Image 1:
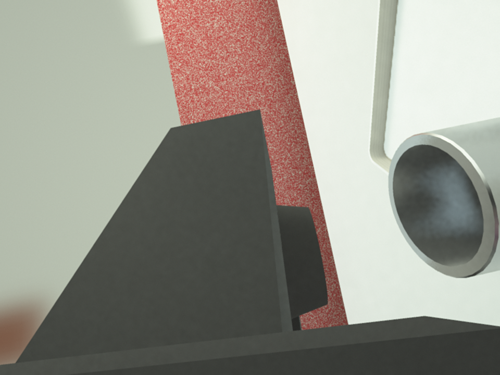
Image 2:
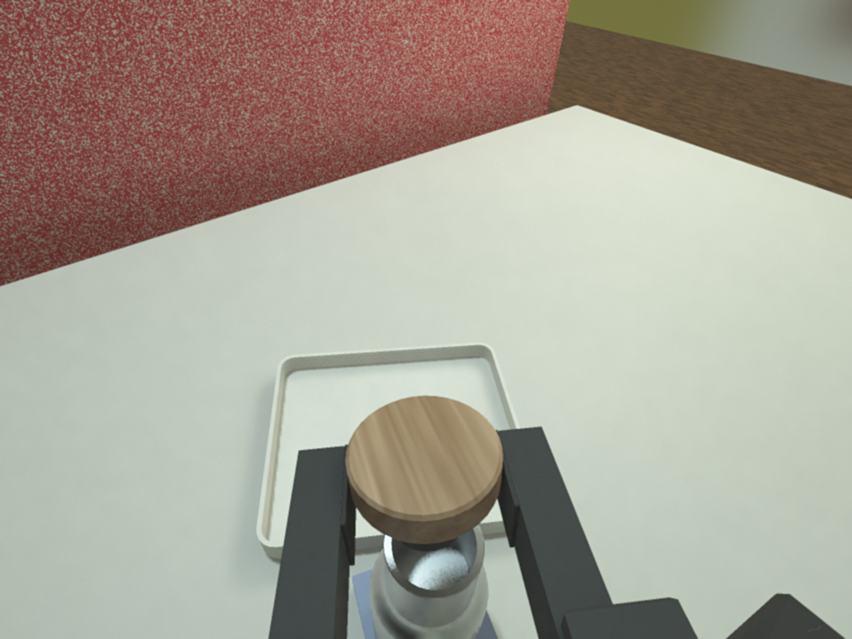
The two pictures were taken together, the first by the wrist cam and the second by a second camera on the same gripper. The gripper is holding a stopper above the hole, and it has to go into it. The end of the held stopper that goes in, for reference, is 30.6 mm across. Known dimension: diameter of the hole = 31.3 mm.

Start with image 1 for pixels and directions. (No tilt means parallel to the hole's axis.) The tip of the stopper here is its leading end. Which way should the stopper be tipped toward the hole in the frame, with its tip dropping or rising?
rising
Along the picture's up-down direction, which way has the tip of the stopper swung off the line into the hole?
Downward
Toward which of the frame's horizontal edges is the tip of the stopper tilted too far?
Toward the bottom edge
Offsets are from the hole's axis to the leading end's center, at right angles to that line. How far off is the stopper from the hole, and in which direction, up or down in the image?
5.9 mm down
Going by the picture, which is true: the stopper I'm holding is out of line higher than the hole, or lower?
lower
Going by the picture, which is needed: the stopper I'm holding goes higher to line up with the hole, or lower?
higher
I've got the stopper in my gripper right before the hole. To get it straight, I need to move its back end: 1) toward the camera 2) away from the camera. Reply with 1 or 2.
1
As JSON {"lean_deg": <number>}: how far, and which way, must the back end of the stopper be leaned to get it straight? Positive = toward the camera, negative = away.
{"lean_deg": 8}
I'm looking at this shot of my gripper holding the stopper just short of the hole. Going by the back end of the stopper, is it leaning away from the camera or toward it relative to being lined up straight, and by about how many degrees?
Away from the camera, 8°
